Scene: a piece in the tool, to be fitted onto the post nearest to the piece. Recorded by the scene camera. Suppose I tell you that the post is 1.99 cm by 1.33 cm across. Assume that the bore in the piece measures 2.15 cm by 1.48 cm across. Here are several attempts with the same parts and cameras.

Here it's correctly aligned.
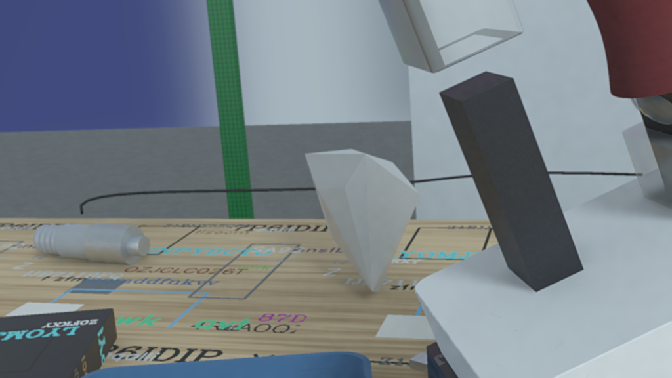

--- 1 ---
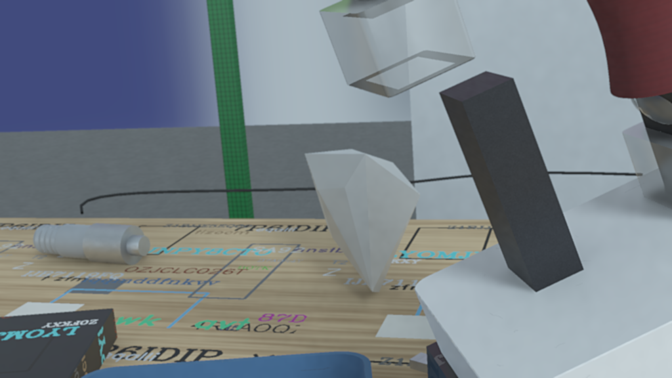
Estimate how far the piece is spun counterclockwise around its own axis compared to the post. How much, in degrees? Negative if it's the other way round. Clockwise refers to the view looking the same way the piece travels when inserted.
8

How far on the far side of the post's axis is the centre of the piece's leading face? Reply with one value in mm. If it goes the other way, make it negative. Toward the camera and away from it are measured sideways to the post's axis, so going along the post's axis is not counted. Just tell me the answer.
-3.5

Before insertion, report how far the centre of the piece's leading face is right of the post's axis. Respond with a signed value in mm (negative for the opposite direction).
-13.4

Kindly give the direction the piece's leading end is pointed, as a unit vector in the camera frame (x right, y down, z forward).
[0.35, 0.88, 0.32]

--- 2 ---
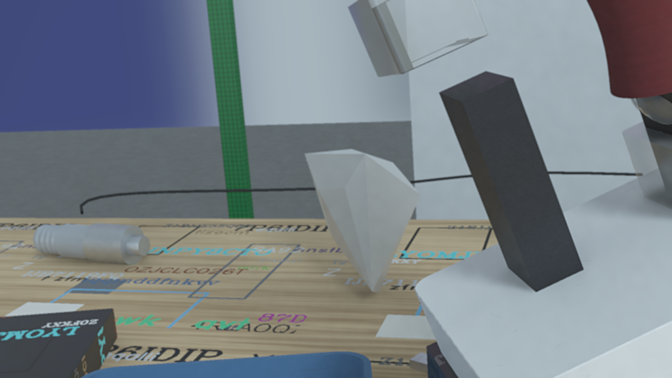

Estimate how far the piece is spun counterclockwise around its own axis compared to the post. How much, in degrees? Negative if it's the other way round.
2

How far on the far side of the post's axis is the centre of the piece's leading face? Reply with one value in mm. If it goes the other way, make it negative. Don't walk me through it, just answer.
6.7

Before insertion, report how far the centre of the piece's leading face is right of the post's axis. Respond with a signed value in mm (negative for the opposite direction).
-7.5

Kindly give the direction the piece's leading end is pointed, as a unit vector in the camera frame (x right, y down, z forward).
[0.41, 0.90, 0.16]

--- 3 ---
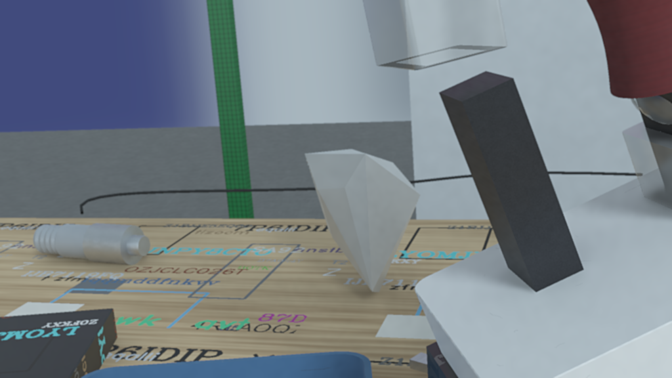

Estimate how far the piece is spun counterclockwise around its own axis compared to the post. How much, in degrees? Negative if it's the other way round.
7

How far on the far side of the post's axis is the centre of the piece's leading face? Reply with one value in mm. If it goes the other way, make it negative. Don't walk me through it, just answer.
-1.7

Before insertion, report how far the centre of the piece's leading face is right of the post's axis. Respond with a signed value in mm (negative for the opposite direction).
-5.4

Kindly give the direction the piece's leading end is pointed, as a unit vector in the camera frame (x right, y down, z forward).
[0.22, 0.95, 0.23]

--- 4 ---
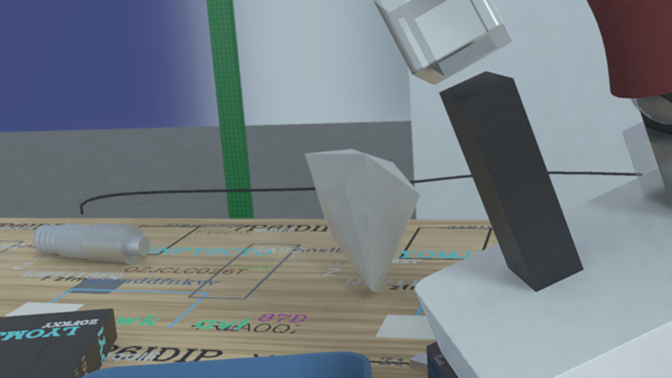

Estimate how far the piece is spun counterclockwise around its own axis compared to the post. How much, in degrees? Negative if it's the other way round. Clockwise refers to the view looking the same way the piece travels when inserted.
-18

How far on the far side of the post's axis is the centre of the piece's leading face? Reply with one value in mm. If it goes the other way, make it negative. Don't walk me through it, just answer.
-0.1

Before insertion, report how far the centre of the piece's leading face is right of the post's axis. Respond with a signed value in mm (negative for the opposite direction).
0.4

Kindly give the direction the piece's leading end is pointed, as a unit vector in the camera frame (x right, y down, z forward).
[0.45, 0.89, -0.10]

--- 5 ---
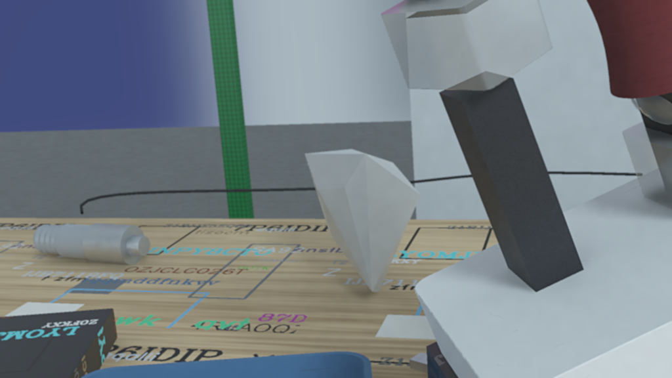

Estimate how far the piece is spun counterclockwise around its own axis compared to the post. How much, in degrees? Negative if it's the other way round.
25

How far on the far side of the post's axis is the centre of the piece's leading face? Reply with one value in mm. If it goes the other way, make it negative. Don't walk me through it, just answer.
0.3

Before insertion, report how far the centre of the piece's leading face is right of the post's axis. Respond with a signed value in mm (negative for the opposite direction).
2.2

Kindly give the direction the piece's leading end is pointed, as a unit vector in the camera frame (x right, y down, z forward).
[0.36, 0.86, 0.36]

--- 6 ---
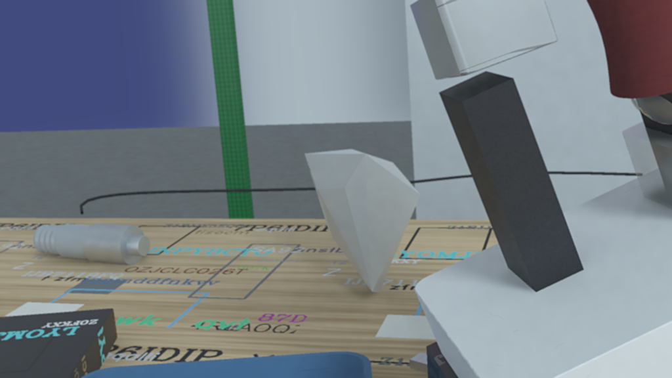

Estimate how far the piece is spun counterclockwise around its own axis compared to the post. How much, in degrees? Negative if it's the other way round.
0

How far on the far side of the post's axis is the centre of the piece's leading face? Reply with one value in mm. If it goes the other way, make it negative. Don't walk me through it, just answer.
-1.1

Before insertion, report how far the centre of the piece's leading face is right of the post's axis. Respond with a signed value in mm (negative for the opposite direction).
6.1

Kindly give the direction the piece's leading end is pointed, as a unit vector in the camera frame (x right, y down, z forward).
[0.34, 0.93, 0.13]

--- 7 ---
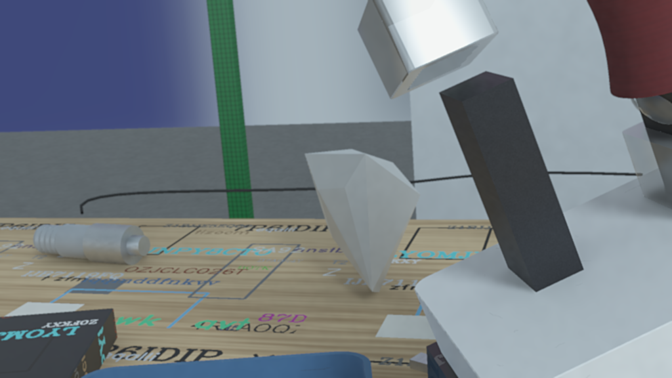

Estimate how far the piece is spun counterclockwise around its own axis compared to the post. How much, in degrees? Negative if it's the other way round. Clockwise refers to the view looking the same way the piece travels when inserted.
4

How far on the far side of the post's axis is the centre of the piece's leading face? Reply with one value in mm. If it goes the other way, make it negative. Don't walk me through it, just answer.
-1.3

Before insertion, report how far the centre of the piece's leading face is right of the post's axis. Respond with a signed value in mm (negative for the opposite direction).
-5.8

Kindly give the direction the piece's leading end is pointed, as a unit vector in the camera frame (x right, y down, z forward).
[0.42, 0.90, -0.06]
